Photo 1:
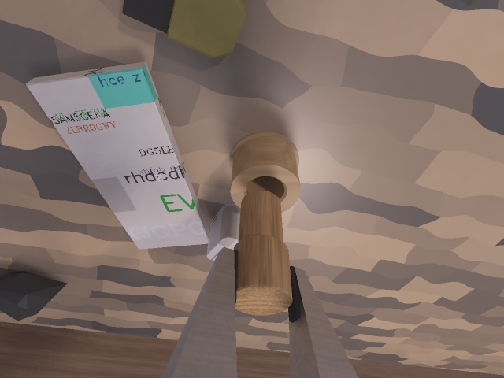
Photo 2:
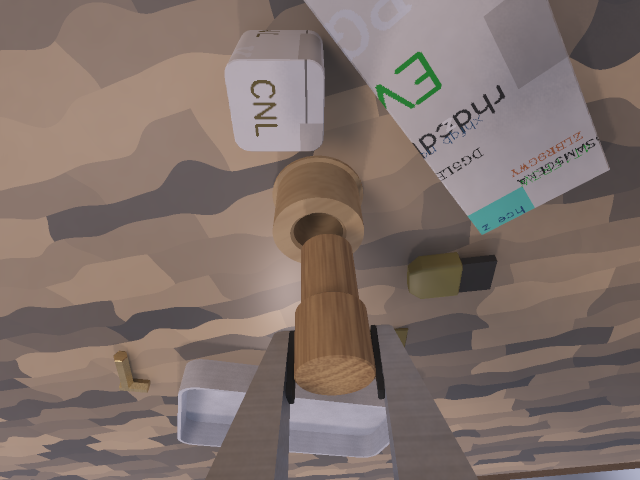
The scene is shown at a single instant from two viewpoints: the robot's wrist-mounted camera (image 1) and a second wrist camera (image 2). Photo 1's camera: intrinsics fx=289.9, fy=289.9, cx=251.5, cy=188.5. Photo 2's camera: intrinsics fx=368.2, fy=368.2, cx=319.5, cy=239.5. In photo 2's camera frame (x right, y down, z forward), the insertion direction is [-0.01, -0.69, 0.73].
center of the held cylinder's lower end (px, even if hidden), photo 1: [260, 202]
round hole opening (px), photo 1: [265, 192]
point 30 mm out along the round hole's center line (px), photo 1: [267, 239]
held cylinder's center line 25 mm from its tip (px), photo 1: [260, 243]
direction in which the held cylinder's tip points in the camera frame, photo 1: [0.02, -0.67, 0.74]
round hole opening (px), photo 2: [318, 234]
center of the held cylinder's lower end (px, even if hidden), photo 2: [326, 249]
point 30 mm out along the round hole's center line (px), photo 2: [319, 294]
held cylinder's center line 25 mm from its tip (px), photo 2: [330, 302]
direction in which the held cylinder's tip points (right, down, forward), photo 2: [-0.04, -0.68, 0.73]
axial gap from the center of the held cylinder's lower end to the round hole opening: 8.5 mm
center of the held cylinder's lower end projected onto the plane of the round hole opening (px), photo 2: [325, 234]
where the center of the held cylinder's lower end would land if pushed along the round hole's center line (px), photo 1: [260, 190]

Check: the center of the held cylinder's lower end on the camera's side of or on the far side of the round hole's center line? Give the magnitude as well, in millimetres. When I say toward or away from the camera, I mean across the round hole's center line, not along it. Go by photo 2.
camera's side, 0.1 mm

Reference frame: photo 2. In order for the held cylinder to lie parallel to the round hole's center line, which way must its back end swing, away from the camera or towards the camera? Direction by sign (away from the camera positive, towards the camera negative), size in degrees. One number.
0

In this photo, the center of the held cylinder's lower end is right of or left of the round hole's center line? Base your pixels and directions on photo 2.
right

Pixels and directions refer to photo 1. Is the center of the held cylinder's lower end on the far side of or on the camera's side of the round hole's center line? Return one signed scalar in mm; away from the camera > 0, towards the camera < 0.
-1.6

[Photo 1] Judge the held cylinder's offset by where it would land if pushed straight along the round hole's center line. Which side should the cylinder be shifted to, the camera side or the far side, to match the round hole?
The far side, 1.6 mm.
